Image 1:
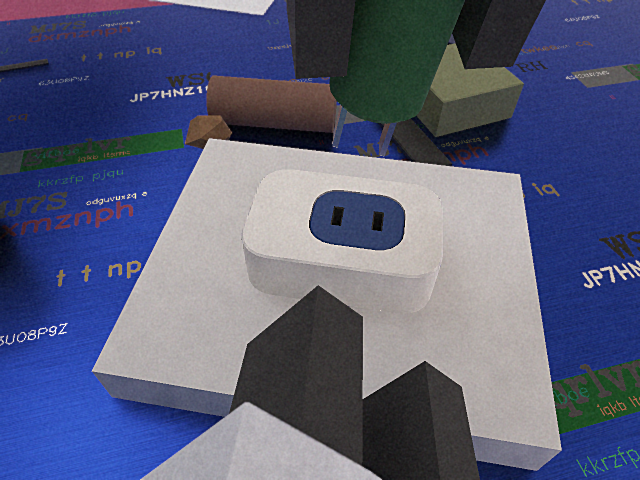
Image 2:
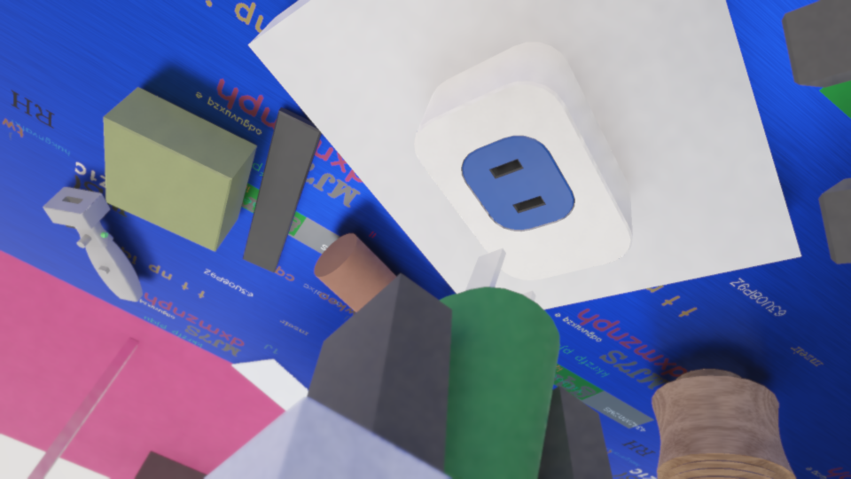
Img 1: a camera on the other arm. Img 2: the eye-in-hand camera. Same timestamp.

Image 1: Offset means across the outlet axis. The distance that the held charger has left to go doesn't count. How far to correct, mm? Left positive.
-1.8 mm
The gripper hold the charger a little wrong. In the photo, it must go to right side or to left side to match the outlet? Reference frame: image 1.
Right side
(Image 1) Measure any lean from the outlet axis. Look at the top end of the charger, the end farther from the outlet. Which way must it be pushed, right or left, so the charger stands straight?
Left
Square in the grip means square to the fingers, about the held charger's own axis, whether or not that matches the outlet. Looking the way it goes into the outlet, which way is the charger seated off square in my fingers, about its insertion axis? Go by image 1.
Clockwise
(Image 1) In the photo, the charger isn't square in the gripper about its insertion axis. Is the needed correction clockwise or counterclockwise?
Counterclockwise
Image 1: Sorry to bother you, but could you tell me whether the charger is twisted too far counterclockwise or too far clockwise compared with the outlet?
Counterclockwise
